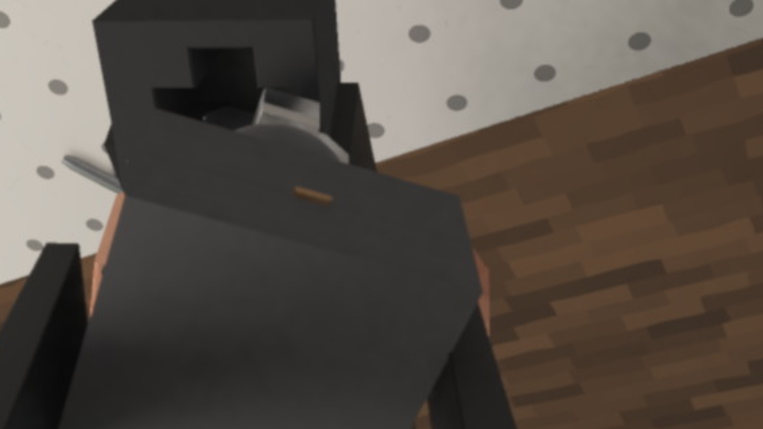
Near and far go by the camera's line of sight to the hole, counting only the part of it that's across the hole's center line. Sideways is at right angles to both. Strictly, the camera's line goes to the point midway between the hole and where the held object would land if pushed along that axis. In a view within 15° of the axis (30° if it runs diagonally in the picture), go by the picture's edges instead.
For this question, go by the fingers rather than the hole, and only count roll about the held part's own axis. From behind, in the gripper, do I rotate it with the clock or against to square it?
against
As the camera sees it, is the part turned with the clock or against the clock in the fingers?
with
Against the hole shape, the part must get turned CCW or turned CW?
CCW
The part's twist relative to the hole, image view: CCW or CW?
CW
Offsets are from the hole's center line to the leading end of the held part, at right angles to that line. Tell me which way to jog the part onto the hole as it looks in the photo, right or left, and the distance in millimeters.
Left, 10.1 millimeters
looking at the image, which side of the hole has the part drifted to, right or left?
right
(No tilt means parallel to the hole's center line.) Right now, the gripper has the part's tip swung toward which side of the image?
Left
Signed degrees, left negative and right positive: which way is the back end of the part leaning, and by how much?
+9°
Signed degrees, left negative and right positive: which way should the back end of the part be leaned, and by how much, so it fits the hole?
-9°
